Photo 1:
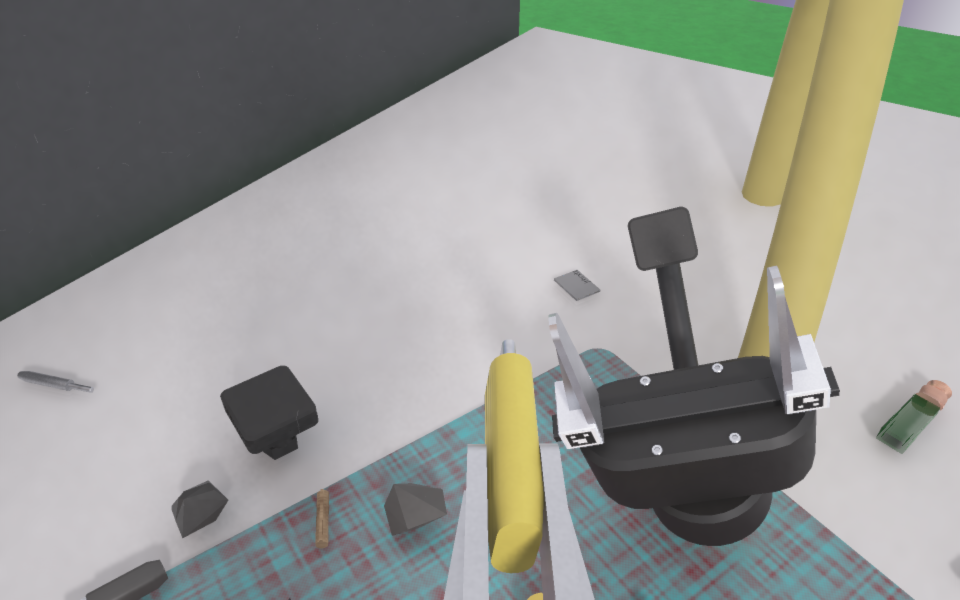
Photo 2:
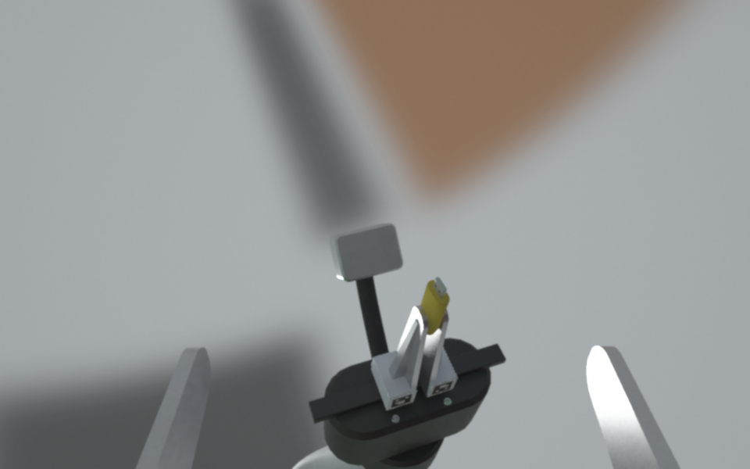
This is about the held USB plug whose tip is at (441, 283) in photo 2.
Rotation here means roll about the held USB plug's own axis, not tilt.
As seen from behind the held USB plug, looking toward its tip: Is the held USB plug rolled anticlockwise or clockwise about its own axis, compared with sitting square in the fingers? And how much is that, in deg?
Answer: clockwise, 7°
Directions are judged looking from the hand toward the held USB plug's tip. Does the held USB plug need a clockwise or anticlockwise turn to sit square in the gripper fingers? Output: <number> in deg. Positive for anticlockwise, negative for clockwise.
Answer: 7
